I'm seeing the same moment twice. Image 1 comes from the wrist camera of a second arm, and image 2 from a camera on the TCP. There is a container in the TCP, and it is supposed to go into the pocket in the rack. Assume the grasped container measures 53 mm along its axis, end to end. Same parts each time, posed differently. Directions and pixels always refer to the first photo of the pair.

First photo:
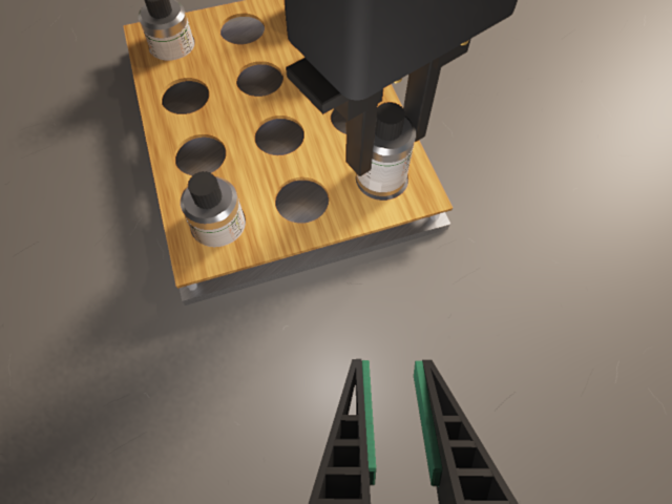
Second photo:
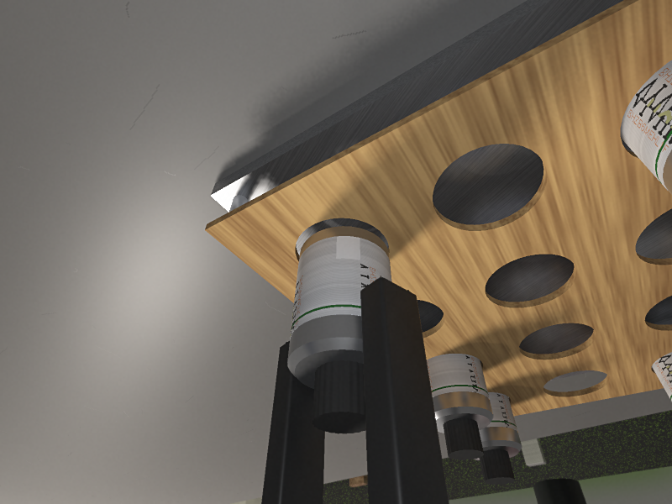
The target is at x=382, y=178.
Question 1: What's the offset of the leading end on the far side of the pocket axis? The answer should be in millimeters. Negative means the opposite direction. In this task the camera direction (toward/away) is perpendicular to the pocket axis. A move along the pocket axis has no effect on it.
0.4
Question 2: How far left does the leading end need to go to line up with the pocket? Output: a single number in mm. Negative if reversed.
-0.7
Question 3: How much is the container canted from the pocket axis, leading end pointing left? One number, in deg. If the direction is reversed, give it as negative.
0
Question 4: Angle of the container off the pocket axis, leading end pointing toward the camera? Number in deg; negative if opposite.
0
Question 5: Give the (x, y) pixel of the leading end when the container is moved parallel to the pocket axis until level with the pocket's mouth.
x=380, y=177
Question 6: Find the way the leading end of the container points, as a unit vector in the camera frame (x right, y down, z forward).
[-0.01, 0.45, 0.89]

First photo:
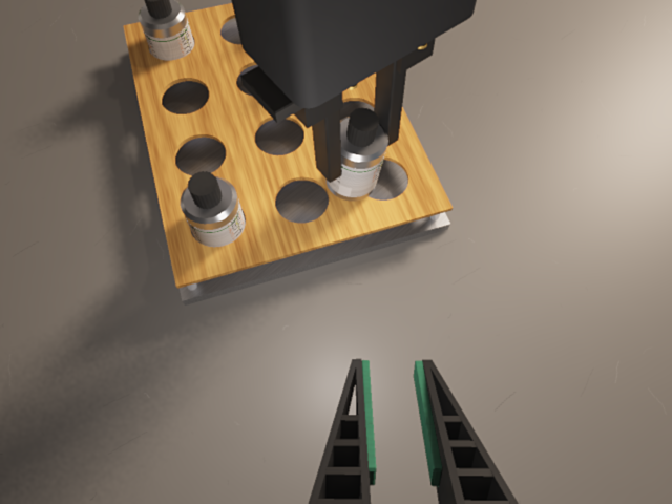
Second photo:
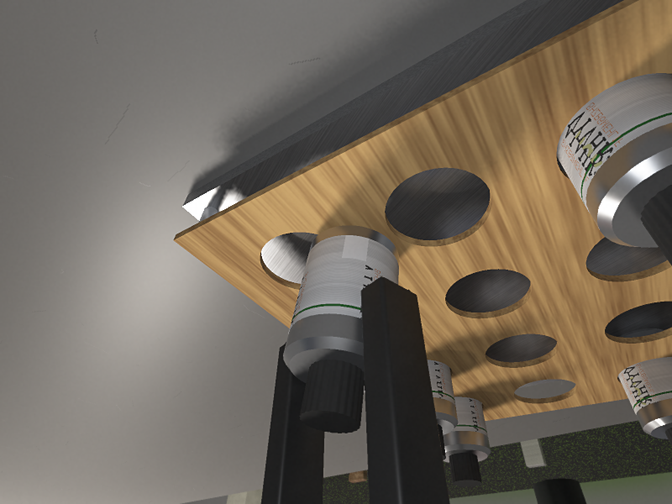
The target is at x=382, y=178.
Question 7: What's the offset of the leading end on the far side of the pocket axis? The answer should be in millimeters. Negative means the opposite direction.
-5.2
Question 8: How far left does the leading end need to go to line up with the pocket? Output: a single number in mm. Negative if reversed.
-17.5
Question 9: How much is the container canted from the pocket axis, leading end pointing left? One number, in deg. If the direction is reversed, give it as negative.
5
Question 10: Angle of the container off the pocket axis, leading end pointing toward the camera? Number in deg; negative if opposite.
-1
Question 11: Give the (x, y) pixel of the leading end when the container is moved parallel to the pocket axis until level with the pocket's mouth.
x=350, y=182
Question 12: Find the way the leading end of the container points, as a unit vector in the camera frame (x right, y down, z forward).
[-0.10, 0.43, 0.90]

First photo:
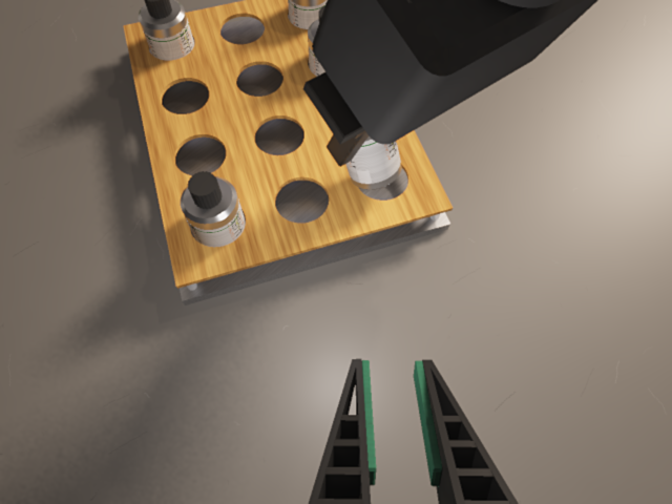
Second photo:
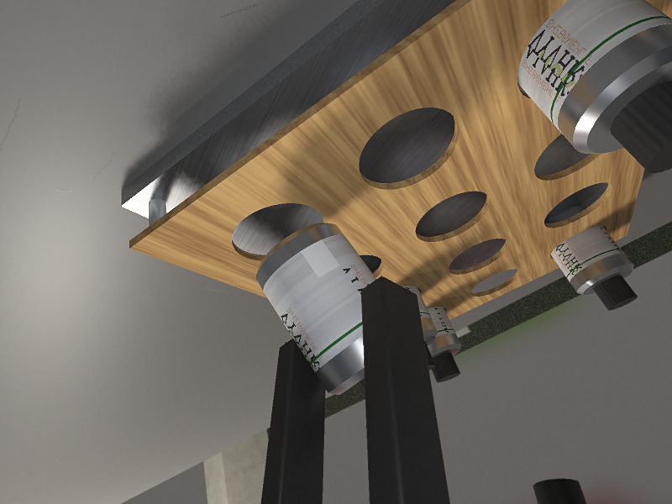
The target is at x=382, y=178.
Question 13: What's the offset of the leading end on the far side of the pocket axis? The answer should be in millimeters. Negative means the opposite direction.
-5.3
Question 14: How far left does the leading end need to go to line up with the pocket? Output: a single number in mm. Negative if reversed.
-3.4
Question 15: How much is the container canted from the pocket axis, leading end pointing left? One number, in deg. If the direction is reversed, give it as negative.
-17
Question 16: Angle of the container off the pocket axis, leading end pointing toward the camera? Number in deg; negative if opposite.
13
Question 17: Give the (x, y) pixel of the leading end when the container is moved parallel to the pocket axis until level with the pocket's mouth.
x=374, y=184
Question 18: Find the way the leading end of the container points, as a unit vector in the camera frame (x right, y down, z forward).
[0.25, 0.65, 0.71]

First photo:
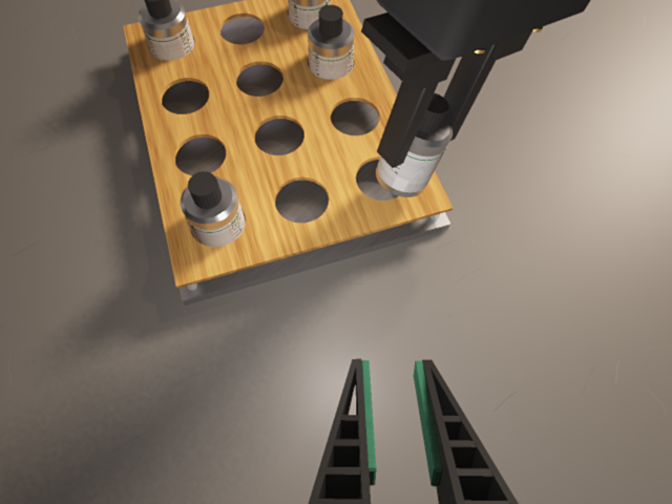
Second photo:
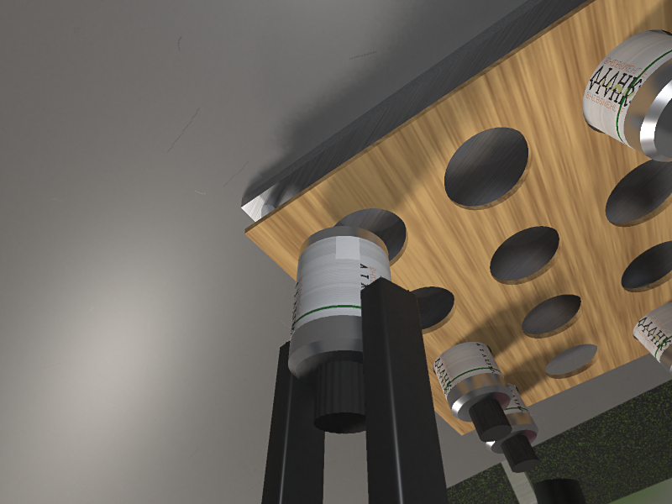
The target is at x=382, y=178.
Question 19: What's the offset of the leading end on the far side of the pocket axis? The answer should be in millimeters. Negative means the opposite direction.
-7.3
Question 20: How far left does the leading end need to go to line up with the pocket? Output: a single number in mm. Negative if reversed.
10.1
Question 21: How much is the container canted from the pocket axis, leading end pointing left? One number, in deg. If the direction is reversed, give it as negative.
9
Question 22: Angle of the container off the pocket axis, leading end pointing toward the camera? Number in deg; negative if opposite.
9
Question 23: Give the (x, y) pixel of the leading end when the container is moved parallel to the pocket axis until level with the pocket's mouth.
x=397, y=191
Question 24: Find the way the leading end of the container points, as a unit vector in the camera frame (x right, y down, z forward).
[-0.19, 0.55, 0.82]

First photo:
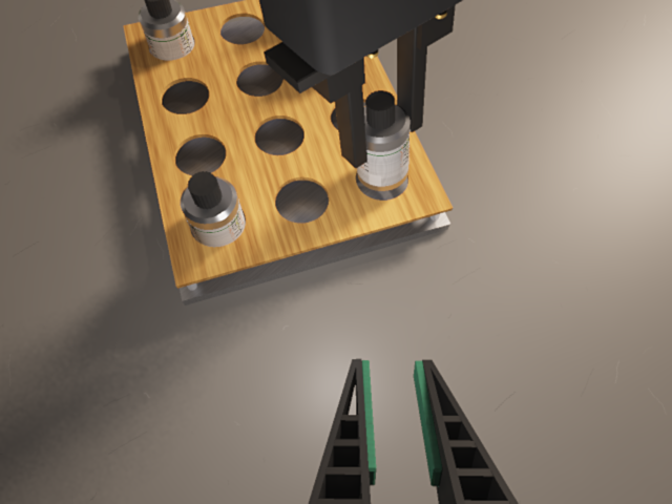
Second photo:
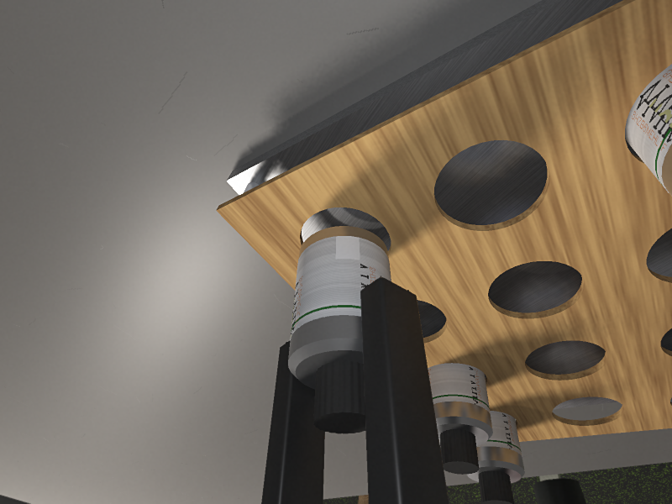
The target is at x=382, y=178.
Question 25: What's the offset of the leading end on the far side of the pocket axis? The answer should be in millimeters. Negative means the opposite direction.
0.1
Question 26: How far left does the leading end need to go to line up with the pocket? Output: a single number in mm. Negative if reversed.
0.0
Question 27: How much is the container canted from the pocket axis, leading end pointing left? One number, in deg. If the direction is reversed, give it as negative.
-7
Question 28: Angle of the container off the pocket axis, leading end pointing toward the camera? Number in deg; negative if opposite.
4
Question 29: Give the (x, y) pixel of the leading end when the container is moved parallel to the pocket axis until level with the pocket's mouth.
x=382, y=177
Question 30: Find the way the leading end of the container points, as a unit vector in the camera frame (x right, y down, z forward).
[0.10, 0.53, 0.85]
